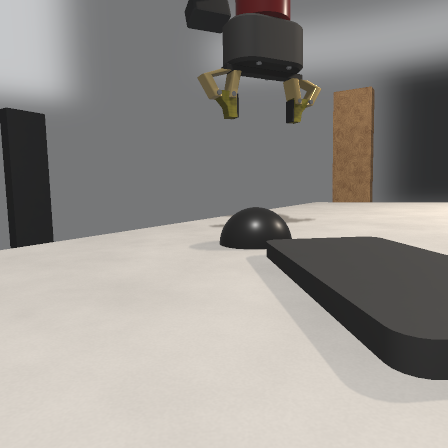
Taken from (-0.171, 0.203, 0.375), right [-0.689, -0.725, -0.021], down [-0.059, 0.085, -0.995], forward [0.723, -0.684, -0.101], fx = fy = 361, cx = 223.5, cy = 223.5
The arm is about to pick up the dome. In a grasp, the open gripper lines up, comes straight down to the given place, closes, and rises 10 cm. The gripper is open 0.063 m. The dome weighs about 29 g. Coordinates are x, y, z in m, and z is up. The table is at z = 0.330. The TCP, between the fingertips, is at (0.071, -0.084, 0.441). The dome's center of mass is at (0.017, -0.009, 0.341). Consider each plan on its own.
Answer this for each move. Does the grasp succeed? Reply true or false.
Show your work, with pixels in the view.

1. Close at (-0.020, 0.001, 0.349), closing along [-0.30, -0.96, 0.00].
Open fingertips: (246, 225) and (321, 220)
Their height above the table: 0.019 m
Way in: clear.
Between the pads: nothing. They close 0.012 m to the side of it.
Answer: false

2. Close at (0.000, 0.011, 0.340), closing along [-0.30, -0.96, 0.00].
Open fingertips: (215, 239) and (291, 232)
Their height above the table: 0.010 m
Way in: a finger hits the dome at (286, 225).
Answer: false
